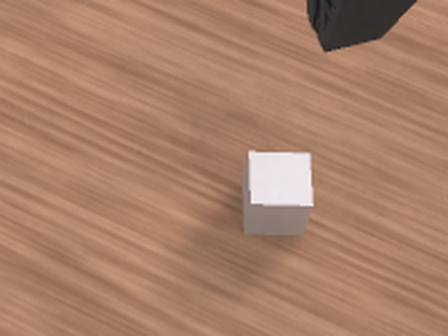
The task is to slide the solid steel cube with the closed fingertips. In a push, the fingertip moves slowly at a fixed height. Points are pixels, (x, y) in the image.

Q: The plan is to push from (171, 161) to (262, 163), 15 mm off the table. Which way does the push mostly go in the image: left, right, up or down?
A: right

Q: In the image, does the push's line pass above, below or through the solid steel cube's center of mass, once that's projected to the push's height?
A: Above it

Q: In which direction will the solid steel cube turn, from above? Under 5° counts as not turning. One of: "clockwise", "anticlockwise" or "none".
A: clockwise
